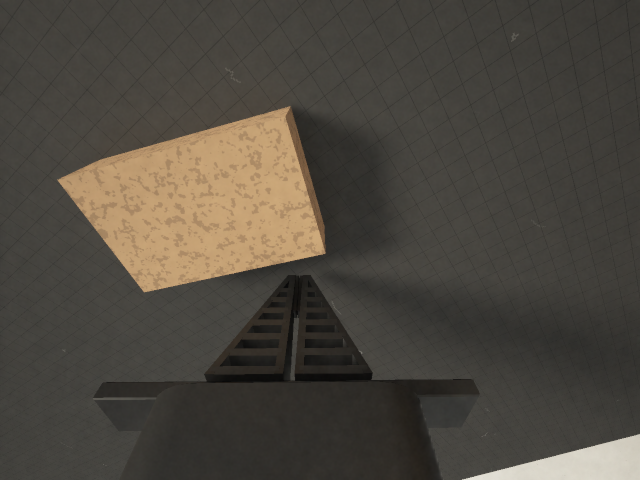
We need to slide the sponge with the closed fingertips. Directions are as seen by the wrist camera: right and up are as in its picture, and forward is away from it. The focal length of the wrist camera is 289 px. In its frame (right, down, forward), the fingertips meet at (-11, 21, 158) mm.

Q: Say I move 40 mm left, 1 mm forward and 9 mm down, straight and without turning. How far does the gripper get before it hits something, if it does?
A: All the way
